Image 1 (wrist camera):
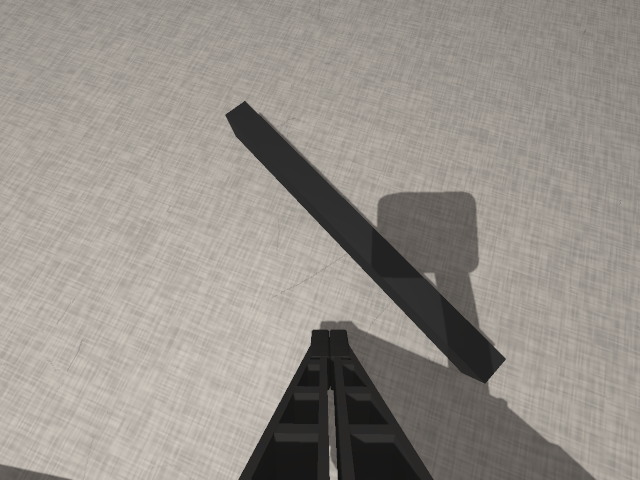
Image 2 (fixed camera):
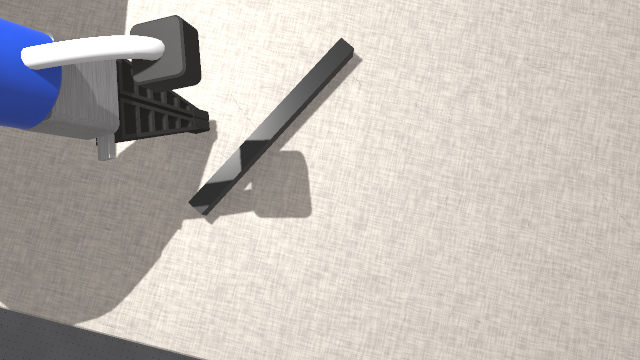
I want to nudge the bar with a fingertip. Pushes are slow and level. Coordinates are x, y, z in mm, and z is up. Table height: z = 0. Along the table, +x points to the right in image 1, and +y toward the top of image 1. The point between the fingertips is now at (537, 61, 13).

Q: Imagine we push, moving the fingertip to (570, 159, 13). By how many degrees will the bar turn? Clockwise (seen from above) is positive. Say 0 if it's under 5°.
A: -28
